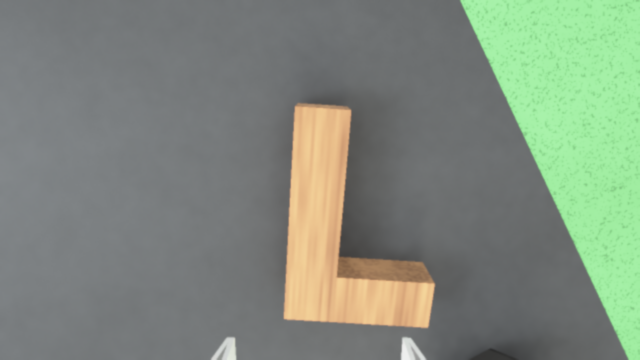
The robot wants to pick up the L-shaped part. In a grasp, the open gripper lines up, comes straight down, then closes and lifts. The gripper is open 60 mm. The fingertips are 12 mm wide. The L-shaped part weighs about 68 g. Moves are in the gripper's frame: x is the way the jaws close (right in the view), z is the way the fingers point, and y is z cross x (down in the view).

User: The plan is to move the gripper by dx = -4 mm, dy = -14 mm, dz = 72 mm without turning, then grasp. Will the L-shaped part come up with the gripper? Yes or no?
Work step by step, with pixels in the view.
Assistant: Open fingertips: [254, 239] and [367, 239]
Their height above the table: 21 mm
Way in: clear.
The fingers overlap it by 5 mm from their tips.
Width at the pads: 26 mm
Once gripped, the pads press on it head-on.
Weight: about 68 g
Center of mass: [336, 238], 13 mm horizontally from the middle of where it's gripped
The pads can hold that.
Answer: Yes

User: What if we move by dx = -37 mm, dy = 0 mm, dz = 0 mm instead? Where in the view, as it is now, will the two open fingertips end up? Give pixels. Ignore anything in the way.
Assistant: [131, 352] and [298, 352]

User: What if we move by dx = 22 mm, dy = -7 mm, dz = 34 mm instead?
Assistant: [300, 287] and [437, 287]
